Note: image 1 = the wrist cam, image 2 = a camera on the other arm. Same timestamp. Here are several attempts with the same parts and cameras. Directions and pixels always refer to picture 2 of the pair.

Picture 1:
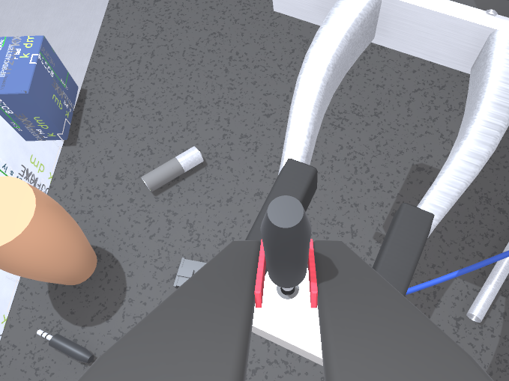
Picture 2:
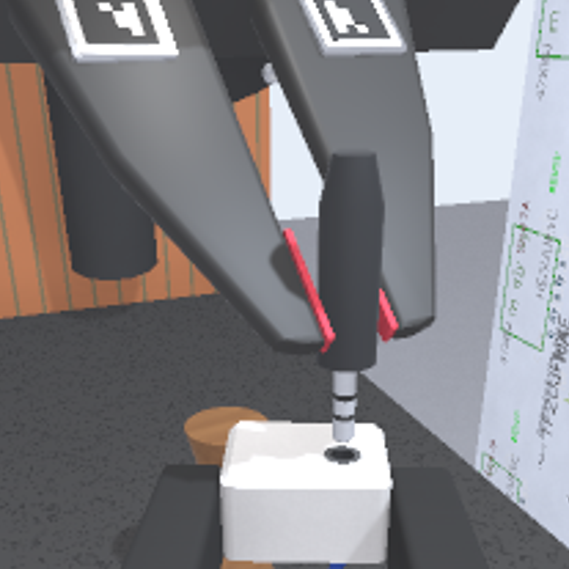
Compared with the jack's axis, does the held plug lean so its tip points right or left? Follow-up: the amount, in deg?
0°

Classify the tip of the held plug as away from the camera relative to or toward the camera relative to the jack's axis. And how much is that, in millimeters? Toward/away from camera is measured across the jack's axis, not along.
0 mm
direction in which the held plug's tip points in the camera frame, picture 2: [0.01, 0.88, 0.47]

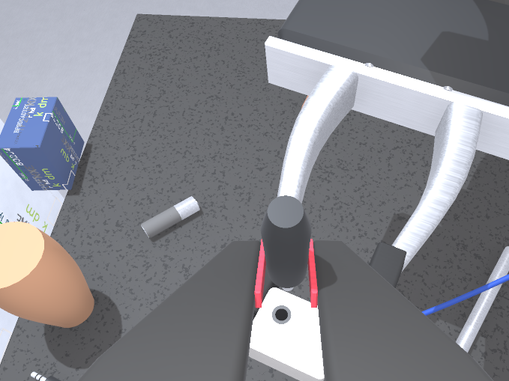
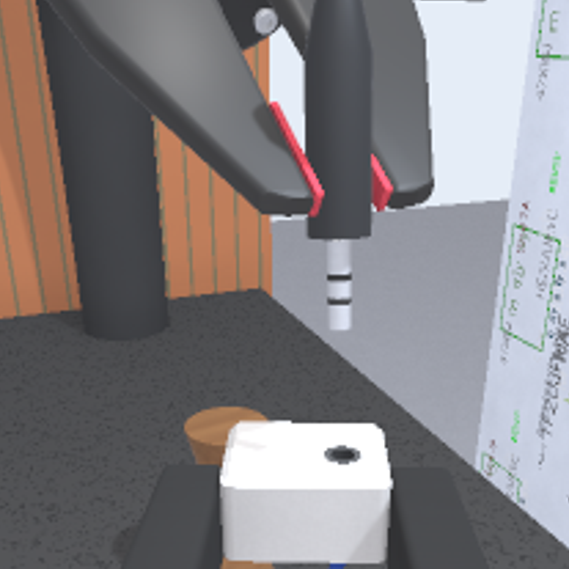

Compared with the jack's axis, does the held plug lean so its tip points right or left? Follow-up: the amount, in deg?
2° right

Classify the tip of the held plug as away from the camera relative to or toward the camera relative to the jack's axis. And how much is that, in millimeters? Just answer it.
1 mm toward
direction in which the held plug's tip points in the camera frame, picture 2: [0.04, 0.93, 0.36]

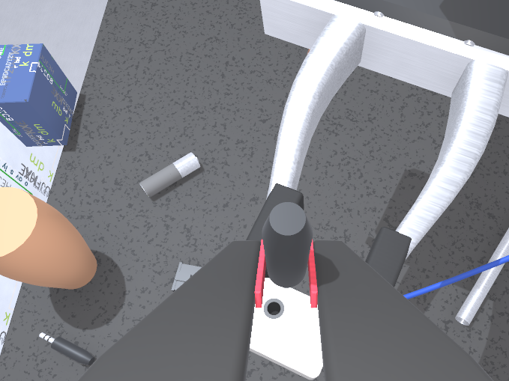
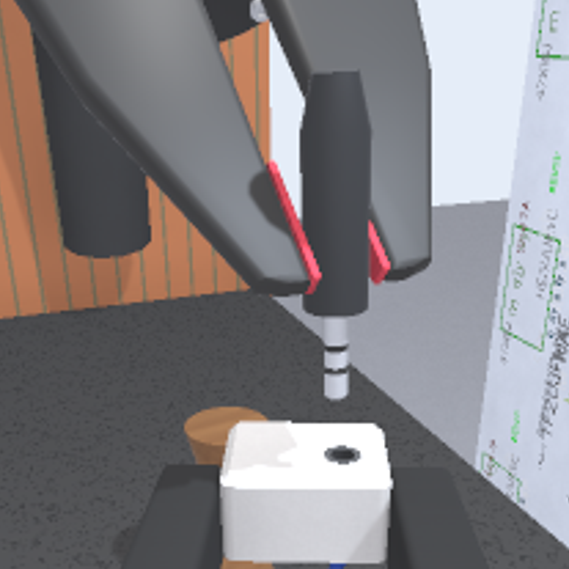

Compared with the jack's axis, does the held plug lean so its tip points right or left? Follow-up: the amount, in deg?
2° right

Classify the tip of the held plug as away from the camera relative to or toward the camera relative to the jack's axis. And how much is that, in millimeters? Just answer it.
6 mm toward
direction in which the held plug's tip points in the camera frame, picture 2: [0.04, 0.89, 0.45]

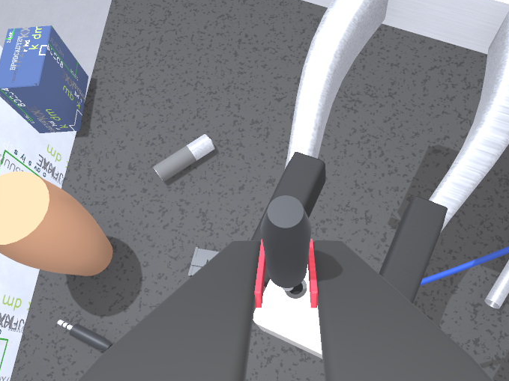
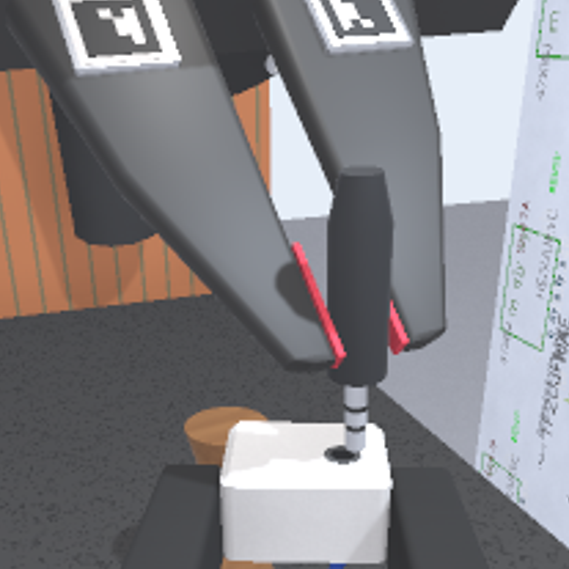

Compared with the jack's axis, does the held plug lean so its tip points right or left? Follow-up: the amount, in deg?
1° right

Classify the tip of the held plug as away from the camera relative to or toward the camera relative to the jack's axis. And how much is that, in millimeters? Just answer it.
1 mm away
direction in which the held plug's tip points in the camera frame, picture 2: [0.04, 0.85, 0.53]
